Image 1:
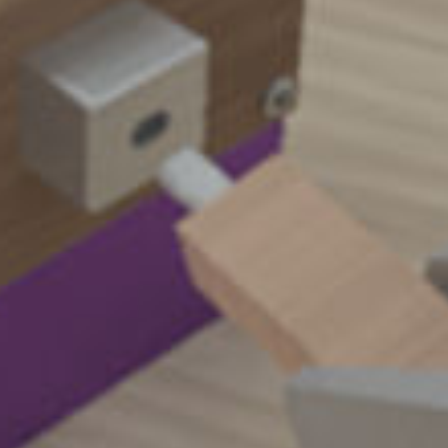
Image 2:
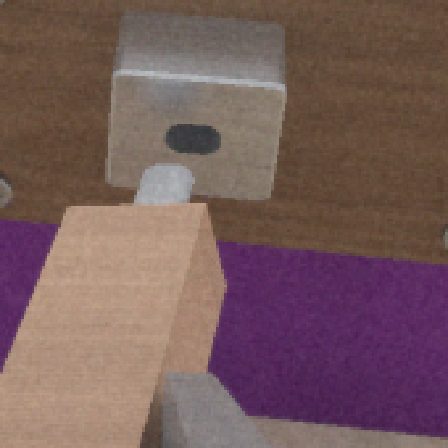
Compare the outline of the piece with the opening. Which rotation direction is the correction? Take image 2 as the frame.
Clockwise
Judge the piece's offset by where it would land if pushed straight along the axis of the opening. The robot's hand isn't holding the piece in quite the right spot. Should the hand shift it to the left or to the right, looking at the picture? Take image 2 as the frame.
It should shift it to the right.
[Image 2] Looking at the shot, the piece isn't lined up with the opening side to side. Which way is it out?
Left
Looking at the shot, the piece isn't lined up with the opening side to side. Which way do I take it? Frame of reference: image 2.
Right
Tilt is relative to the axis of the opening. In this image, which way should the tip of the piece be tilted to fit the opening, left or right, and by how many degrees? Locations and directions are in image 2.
Left, 8 degrees
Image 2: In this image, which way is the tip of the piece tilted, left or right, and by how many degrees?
Right, 8 degrees
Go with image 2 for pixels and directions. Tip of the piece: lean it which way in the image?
Left
